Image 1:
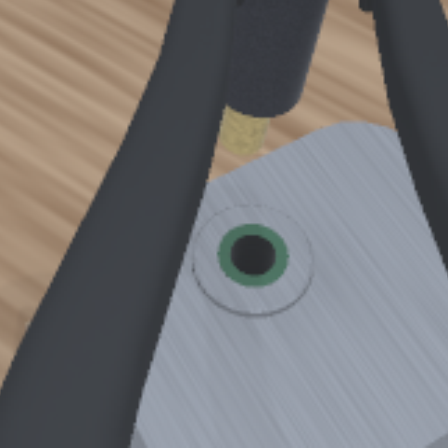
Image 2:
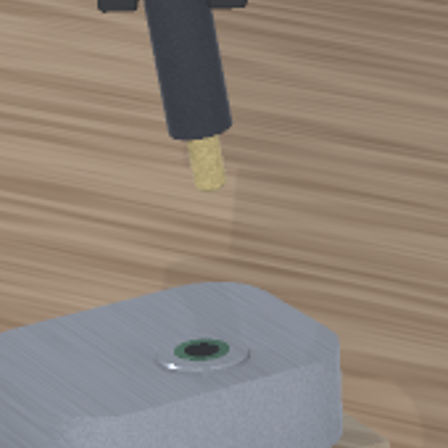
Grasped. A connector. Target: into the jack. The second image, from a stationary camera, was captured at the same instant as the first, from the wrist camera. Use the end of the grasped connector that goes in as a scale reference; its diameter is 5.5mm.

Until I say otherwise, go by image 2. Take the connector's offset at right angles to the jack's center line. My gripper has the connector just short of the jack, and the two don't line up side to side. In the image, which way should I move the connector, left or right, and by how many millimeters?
Left, 3 mm
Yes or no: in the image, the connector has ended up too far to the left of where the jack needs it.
No
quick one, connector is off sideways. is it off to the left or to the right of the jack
to the right
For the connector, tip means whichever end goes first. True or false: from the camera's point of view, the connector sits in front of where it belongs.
False
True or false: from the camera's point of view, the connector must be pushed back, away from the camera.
False
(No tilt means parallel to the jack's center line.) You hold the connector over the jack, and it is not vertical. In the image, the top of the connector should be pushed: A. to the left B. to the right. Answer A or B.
B
